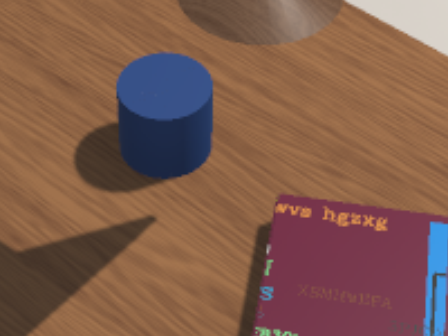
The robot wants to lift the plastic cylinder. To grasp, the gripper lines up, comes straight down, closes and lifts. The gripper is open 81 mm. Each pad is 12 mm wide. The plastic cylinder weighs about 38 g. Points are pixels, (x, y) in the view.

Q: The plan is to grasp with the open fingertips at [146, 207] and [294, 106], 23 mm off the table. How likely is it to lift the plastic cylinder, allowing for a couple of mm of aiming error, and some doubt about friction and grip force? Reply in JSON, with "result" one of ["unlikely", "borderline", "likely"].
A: {"result": "unlikely"}
